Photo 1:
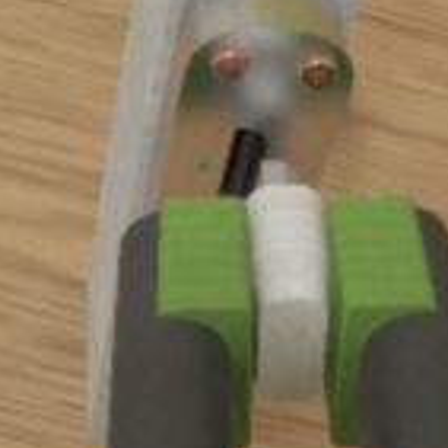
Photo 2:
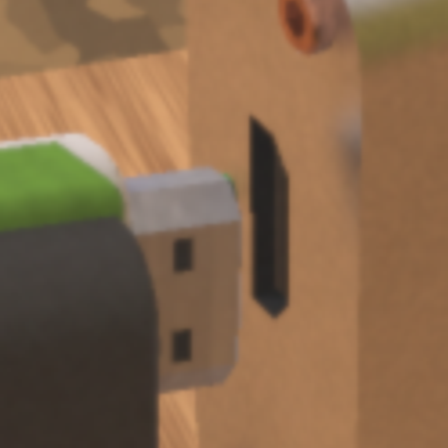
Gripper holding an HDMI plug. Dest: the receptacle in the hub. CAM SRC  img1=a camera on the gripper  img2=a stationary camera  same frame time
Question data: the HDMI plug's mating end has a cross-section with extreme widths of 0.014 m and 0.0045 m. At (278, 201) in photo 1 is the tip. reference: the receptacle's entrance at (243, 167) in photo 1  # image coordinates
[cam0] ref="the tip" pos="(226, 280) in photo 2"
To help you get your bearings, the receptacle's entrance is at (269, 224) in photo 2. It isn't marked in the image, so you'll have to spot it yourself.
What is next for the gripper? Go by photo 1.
Swing the HDMI plug's tail end 9 degrees away from the viewer, pivoting on its tip. Roll it 11 degrees clockwise, as seen from its tail end. Move the HDMI plug 4.1 mm to the left and 1.2 mm toward the viewer. Then guide it straight in.
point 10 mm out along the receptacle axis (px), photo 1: (249, 223)
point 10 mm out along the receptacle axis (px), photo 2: (137, 267)
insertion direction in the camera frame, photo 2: [0.84, -0.34, 0.42]
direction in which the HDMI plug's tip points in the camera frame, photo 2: [0.87, -0.19, 0.46]
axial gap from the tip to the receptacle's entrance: 5.8 mm
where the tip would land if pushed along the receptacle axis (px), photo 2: (302, 255)
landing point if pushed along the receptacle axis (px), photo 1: (273, 170)

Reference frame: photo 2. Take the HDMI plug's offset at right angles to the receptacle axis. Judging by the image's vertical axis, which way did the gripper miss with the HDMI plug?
Down

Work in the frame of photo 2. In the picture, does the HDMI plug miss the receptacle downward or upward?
It misses downward in the picture.
